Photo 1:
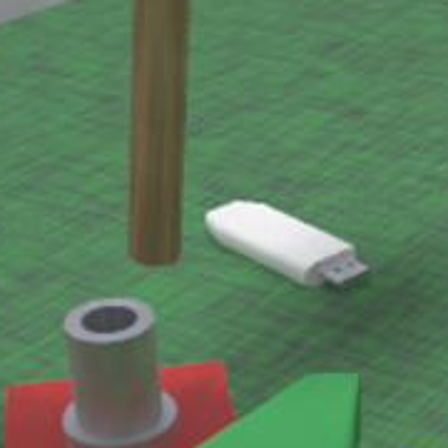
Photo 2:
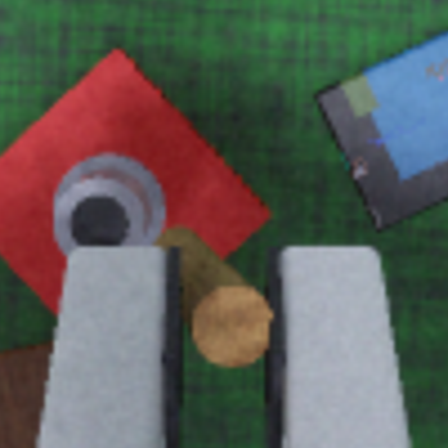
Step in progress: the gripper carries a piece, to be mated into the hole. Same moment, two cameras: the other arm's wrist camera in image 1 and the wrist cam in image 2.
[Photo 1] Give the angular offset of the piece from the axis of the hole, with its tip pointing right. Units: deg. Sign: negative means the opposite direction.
-6
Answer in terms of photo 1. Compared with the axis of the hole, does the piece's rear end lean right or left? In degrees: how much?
Right, 6°
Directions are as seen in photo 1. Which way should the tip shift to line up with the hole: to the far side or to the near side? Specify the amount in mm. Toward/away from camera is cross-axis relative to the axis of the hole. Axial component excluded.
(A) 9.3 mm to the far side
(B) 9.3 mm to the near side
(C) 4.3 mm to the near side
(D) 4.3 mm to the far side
A
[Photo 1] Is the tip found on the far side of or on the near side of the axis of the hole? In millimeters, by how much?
Near side, 9.3 mm
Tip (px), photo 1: [154, 254]
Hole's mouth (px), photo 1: [109, 319]
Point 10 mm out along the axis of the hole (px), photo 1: [102, 258]
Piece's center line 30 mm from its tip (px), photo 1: [160, 45]
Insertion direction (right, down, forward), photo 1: [0.00, 0.88, 0.47]
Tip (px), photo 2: [178, 254]
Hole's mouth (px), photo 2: [99, 224]
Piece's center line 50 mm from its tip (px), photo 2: [217, 305]
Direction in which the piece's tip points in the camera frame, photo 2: [-0.11, -0.14, 0.98]
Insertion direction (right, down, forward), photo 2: [0.00, -0.18, 0.98]
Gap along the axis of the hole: 14.6 mm
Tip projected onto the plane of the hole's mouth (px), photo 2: [181, 239]
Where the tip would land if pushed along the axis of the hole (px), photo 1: [163, 345]
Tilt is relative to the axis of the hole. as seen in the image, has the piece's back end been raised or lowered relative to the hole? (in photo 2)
it's been raised.
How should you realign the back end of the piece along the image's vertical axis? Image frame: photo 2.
Tilt it down
